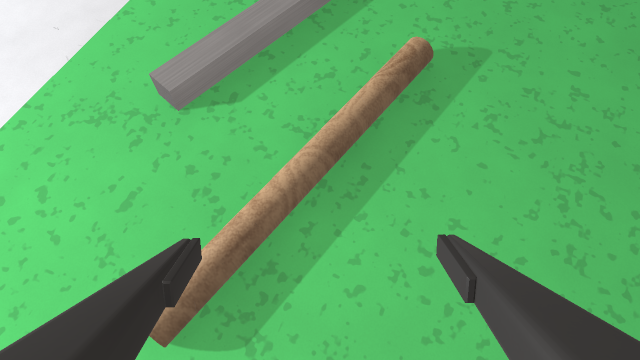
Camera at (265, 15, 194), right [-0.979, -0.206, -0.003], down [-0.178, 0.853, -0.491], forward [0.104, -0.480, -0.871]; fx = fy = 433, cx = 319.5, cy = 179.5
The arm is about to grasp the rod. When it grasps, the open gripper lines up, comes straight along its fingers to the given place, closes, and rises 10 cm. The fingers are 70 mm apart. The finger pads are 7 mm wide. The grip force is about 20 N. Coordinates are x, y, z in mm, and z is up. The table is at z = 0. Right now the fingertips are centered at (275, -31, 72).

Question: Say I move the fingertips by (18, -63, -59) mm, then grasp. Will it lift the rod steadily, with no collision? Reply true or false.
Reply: false

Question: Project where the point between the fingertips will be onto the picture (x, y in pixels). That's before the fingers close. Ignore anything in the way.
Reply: (310, 163)

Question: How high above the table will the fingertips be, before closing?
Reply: 13 mm

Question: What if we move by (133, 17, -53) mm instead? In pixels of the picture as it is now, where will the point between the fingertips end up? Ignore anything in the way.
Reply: (0, 266)

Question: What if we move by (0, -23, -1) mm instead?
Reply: (333, 181)

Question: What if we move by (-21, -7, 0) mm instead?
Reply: (393, 239)
